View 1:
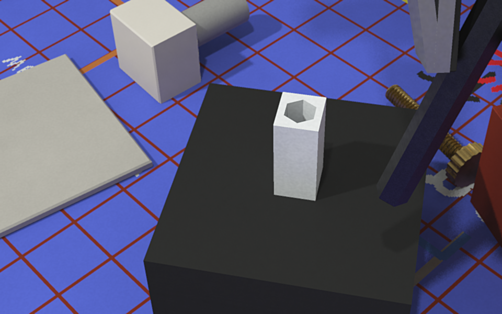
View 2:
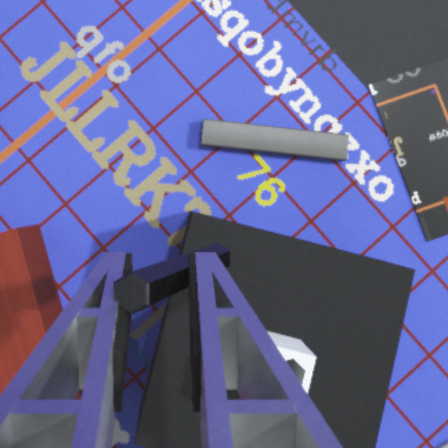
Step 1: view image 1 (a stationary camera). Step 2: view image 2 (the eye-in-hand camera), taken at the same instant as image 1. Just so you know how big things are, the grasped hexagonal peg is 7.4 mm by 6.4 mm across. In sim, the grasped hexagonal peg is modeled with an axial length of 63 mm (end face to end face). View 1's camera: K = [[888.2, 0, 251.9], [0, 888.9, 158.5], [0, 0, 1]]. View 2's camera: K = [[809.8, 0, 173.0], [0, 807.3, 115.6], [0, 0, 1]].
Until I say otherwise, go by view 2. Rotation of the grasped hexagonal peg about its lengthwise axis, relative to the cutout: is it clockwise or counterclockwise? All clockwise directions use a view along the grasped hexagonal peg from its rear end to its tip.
Counterclockwise
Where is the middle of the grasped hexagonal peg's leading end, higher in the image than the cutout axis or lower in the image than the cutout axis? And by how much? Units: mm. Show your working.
Tip at x=218, y=257, cutout at x=289, y=375
Gap along the axis ≈ 1.0 mm
Pushed straight in, it lands at x=217, y=257
Its miss has a component of 117.5 px toward the top of the picture
Scale that way ≈ 4.16 px/mm
Offset = 117.5 / 4.16 = 28.2 mm
=> Higher, 28.2 mm
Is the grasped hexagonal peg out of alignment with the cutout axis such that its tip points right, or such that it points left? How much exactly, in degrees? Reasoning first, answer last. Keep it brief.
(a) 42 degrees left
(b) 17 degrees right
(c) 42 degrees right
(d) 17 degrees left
Tip at x=218, y=257
50 mm back along its center line: x=154, y=284
If it were straight, that would be at x=233, y=276
The difference has a component of 79.4 px left
At about 5.4 px/mm, that's 79.4 / 5.4 = 14.7 mm
Its rear end leans asin(14.7 / 50) = 17° that way, so its tip points right
=> b
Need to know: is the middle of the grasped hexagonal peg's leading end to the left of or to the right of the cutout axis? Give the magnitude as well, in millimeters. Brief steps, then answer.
Tip at x=218, y=257, cutout at x=289, y=375
Gap along the axis ≈ 1.0 mm
Pushed straight in, it lands at x=217, y=257
Its miss has a component of 70.4 px left
Scale that way ≈ 4.09 px/mm
Offset = 70.4 / 4.09 = 17.2 mm
=> Left, 17.2 mm
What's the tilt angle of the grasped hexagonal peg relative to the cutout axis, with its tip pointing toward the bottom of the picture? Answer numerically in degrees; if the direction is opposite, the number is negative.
-2
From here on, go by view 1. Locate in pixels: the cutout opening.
x=300, y=111
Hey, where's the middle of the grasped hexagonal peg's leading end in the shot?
x=390, y=195
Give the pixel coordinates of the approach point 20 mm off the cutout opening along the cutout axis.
x=301, y=45
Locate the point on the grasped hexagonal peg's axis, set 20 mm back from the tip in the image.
x=428, y=128
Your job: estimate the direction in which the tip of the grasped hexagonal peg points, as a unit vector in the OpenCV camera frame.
[-0.27, 0.69, 0.67]
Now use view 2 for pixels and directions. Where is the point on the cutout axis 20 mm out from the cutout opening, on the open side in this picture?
x=302, y=394
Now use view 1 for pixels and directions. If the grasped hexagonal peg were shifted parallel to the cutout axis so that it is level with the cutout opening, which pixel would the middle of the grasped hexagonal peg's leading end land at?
x=390, y=198
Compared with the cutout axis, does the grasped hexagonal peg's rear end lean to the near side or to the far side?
Far side
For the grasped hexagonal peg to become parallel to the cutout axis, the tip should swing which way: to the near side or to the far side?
Far side
